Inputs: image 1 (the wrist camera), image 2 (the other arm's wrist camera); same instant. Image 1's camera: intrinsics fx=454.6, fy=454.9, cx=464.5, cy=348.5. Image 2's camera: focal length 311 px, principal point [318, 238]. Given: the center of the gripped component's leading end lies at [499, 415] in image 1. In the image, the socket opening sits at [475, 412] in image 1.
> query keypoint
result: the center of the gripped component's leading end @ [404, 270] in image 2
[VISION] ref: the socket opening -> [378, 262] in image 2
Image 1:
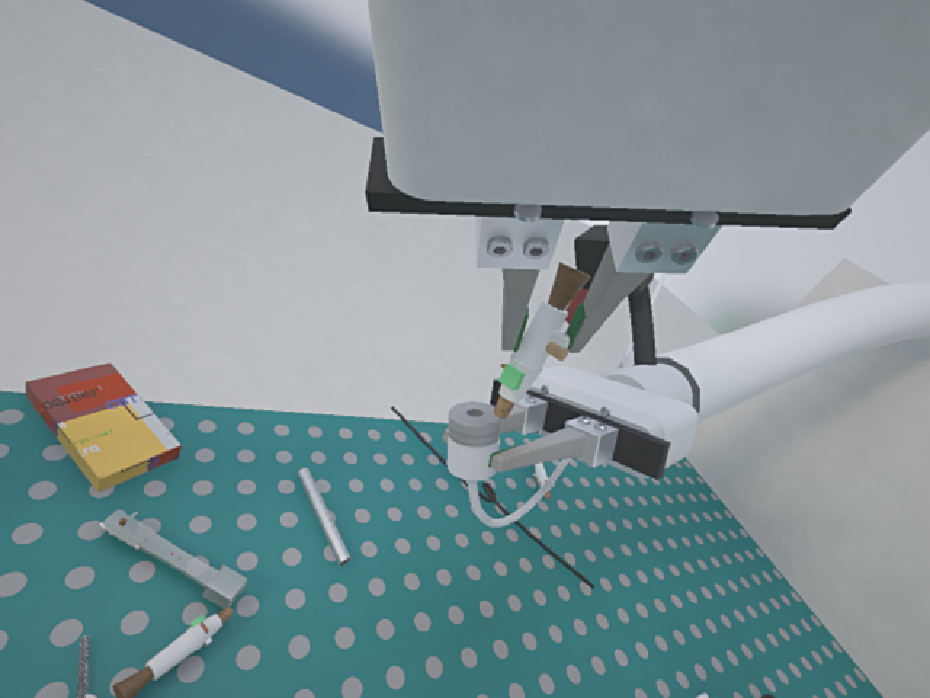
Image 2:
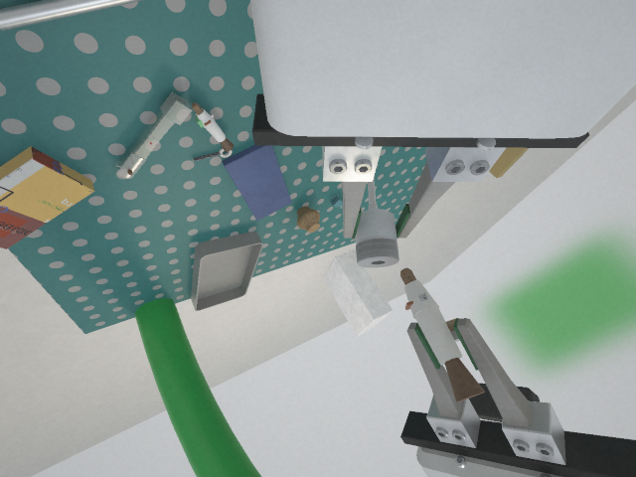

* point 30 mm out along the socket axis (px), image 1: [478, 335]
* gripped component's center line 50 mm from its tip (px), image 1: [566, 286]
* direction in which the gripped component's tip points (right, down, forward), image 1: [-0.41, 0.87, 0.26]
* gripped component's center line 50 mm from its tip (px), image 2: [461, 380]
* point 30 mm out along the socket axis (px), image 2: [384, 329]
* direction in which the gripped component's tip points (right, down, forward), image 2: [-0.27, -0.77, 0.57]
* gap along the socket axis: 3.8 mm
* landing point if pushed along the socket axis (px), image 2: [403, 262]
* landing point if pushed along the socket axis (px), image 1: [498, 425]
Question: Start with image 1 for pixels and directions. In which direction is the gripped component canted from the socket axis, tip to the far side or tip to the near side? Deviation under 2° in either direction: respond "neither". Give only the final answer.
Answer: near side
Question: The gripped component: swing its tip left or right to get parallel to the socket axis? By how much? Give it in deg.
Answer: right, 22°
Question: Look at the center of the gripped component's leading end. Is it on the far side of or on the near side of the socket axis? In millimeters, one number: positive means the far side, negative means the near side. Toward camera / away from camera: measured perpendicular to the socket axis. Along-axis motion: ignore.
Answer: -8.7
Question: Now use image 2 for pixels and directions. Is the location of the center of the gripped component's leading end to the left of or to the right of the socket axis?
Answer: right
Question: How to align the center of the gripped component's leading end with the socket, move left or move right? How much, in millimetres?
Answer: left, 11.7 mm
